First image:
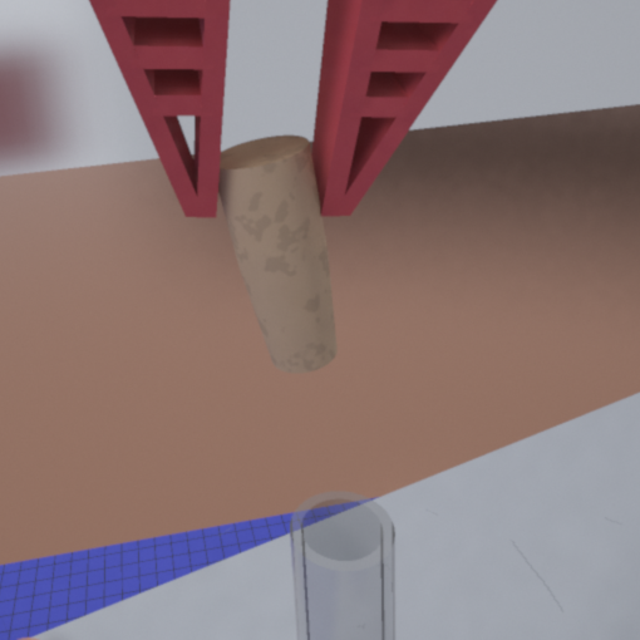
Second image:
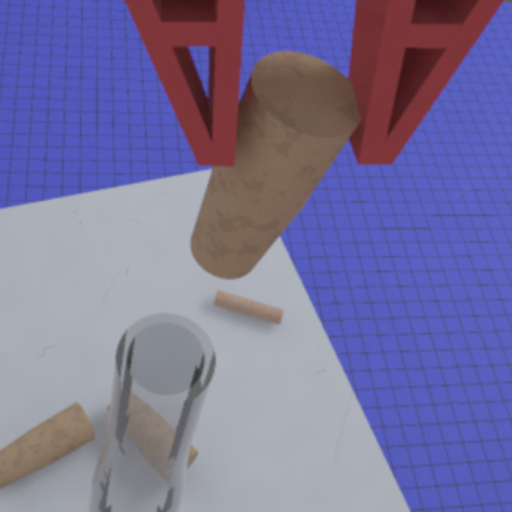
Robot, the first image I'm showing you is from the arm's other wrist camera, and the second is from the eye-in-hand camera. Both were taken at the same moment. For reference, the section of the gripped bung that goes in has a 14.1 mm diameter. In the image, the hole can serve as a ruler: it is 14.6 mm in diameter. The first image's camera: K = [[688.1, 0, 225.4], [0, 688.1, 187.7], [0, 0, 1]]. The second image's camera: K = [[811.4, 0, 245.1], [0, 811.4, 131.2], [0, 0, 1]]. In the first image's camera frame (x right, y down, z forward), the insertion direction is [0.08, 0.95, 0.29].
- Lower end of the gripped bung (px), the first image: (304, 353)
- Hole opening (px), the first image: (341, 528)
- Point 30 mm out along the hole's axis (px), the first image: (336, 383)
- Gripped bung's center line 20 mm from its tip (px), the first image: (280, 244)
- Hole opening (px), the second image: (166, 357)
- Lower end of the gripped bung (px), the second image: (223, 249)
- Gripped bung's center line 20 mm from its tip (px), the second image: (266, 168)
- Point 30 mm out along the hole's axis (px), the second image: (185, 271)
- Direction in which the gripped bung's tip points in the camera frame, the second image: [-0.32, 0.65, 0.69]
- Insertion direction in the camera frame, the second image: [-0.17, 0.66, 0.73]
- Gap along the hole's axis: 37 mm
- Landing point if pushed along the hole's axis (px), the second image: (194, 357)
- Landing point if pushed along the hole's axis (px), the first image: (313, 532)
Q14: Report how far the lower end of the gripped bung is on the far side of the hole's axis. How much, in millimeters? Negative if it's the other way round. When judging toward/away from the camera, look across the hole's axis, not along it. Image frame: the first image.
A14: -1
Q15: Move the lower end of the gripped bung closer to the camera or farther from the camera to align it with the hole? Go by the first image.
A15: Farther
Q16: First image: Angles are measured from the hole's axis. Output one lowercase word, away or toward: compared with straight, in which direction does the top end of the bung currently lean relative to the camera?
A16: toward
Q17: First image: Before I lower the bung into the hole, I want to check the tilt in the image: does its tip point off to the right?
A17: Yes
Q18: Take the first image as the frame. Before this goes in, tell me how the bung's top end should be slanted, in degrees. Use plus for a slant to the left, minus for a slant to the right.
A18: -8°
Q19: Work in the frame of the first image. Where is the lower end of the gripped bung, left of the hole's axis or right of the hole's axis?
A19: Left
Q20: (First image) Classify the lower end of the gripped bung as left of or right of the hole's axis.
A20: Left
